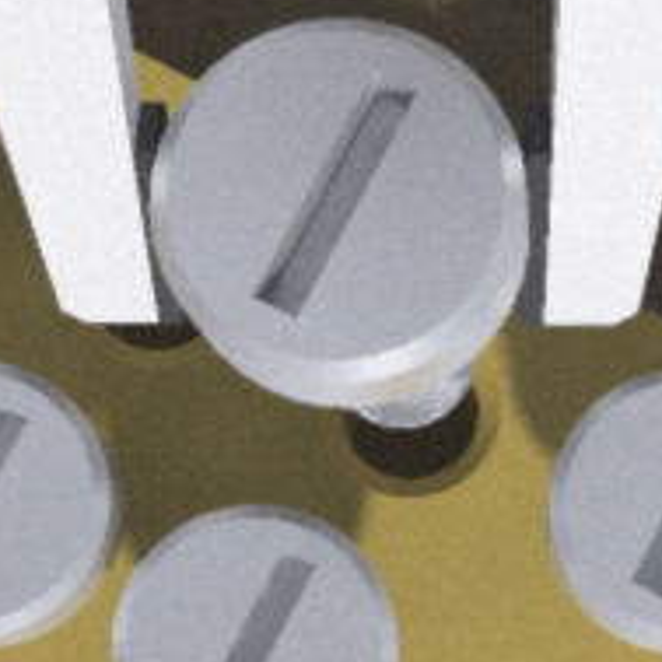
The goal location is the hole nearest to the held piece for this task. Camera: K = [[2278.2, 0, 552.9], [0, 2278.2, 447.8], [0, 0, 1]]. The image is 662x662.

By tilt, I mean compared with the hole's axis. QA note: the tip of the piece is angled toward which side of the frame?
Right
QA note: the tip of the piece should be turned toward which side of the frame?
Left
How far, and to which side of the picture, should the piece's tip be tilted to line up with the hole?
3° to the left
